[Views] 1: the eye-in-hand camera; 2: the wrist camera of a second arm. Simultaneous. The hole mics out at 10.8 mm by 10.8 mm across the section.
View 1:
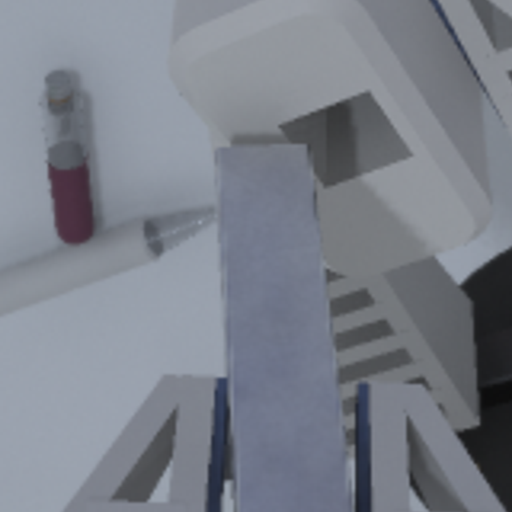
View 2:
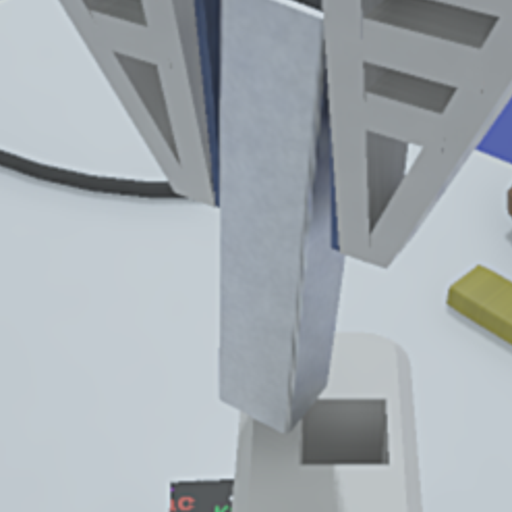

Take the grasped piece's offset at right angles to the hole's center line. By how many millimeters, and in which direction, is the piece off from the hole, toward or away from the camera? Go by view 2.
3 mm away from the camera
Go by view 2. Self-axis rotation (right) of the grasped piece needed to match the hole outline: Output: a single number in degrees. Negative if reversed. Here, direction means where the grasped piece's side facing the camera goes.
30
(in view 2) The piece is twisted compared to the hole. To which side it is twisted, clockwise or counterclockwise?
Clockwise
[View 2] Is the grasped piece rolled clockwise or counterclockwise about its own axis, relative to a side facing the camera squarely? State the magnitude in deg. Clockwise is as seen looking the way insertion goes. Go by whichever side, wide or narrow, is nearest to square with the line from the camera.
Clockwise, 29°
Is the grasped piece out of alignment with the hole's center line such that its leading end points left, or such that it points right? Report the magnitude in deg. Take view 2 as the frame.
Left, 5°
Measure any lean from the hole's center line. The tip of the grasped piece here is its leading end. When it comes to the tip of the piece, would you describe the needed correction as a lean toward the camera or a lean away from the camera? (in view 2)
Toward
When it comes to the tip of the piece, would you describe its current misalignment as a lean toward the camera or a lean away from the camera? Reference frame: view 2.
Away
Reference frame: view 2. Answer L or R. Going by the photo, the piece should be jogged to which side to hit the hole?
R
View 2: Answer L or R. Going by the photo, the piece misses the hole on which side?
L
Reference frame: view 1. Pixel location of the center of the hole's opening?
[346, 141]
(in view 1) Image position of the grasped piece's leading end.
[262, 179]
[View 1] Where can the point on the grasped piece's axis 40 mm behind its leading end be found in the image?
[291, 502]
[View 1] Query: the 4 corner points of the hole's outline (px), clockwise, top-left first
[277, 125], [368, 90], [414, 156], [325, 188]
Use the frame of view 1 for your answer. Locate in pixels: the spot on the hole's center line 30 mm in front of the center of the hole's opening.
[346, 365]
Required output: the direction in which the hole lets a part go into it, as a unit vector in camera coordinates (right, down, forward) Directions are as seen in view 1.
[0.05, -0.73, 0.68]
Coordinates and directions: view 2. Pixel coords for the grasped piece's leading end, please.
[274, 390]
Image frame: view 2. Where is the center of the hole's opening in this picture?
[344, 431]
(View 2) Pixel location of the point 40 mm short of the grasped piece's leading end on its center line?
[295, 94]
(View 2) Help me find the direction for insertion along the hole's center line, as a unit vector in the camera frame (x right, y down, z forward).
[0.00, 0.66, 0.75]
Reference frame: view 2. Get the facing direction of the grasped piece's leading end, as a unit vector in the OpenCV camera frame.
[-0.09, 0.62, 0.78]
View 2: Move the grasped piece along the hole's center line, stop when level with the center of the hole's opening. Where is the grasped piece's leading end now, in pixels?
[275, 414]
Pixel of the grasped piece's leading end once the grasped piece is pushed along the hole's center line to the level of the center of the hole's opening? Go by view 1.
[264, 150]
